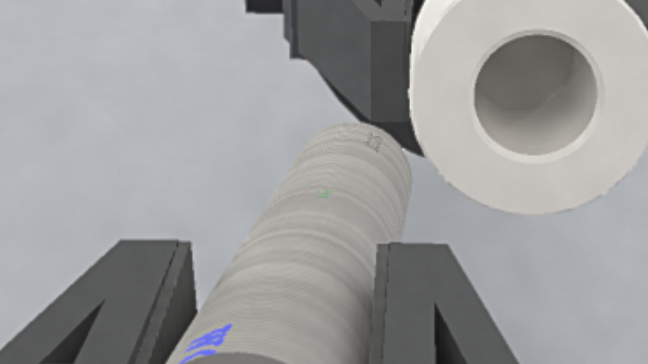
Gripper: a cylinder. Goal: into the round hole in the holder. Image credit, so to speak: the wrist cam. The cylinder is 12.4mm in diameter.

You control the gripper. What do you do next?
Swing the cylinder's back end 2° right and 3° away from the camera, pivoting on its tip. Move the cylinder 19.8 mm right and 6.5 mm toward the camera. Then guide it straight in.
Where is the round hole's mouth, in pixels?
(536, 97)
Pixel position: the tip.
(353, 179)
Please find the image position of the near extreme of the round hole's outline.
(533, 36)
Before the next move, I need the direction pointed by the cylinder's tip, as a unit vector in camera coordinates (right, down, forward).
[0.03, -0.26, 0.96]
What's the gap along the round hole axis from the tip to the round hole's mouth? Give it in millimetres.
Hard to tell from nearly end-on: roughly 0 to 9 mm. A look from the side would settle it.
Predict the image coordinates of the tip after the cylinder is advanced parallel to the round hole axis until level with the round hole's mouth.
(355, 169)
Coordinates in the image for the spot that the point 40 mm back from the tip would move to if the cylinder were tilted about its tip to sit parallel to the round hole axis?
(322, 347)
